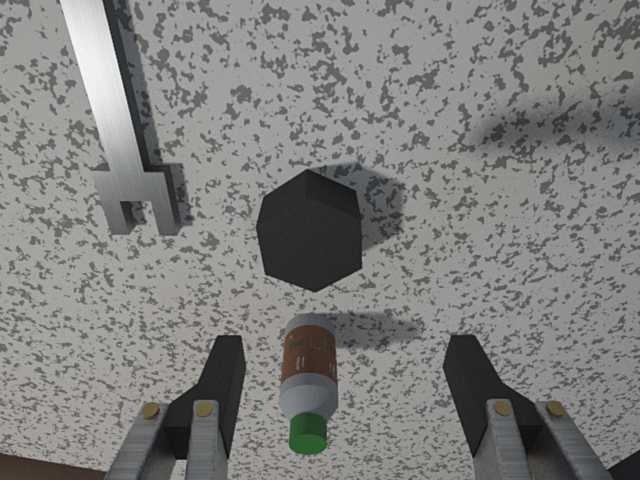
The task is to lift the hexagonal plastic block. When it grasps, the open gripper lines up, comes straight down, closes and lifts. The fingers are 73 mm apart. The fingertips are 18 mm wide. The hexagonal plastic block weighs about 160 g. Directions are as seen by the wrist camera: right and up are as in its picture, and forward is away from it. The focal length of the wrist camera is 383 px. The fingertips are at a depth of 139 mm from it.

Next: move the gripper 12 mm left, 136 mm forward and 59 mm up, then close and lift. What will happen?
A finger hits the hexagonal plastic block on the way in.
